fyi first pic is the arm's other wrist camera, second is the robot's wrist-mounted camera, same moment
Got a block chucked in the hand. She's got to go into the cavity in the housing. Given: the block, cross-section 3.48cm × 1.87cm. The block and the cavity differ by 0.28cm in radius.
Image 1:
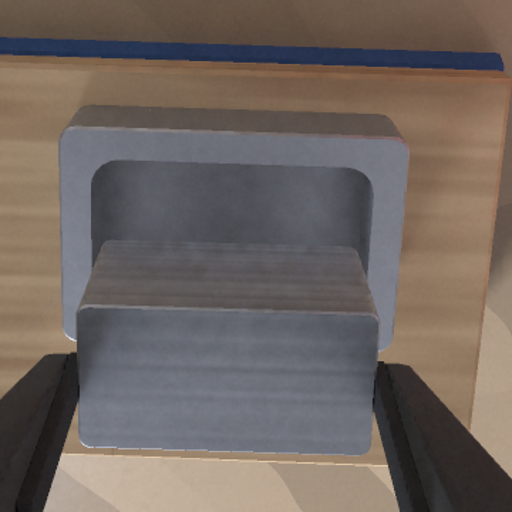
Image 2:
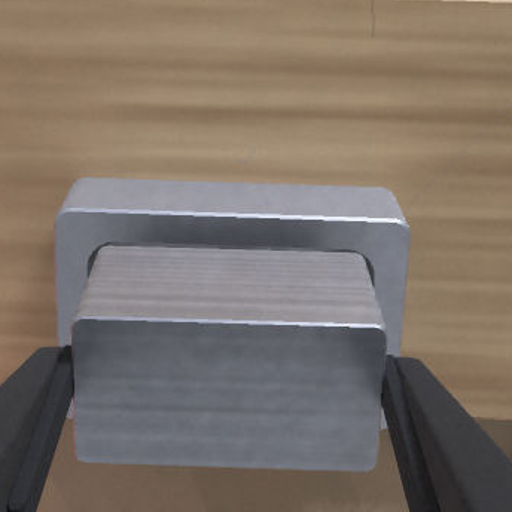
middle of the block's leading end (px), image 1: [228, 306]
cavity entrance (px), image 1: [230, 243]
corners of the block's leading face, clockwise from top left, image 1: [101, 238], [359, 246], [350, 370], [103, 363]
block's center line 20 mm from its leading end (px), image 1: [226, 378]
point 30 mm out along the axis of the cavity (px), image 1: [227, 338]
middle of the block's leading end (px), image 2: [229, 314]
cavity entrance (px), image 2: [228, 324]
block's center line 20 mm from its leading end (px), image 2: [227, 391]
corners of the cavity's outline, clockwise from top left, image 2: [86, 240], [376, 250], [364, 404], [88, 394]
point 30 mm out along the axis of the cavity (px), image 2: [225, 442]
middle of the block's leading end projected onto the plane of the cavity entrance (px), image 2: [230, 286]
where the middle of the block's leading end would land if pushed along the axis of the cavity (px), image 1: [228, 280]
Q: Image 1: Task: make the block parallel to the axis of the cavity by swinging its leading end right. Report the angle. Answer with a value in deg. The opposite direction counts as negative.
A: 0
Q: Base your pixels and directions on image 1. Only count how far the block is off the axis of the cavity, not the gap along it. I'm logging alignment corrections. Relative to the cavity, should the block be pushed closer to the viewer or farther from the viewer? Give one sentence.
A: It should be pushed closer to the viewer.
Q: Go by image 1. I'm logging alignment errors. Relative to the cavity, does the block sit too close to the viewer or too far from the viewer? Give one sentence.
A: It sits too far from the viewer.
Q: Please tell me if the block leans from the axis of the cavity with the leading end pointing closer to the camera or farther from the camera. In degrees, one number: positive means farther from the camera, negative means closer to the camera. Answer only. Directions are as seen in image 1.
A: 0
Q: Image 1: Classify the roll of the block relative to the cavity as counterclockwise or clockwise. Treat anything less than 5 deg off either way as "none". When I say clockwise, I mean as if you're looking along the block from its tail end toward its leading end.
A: none
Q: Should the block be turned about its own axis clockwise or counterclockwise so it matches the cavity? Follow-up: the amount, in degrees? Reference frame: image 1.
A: 0 deg
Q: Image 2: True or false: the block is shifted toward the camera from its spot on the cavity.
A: True
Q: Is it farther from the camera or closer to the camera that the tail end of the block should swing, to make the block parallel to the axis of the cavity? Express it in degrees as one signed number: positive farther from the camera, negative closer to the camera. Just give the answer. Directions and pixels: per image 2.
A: 0
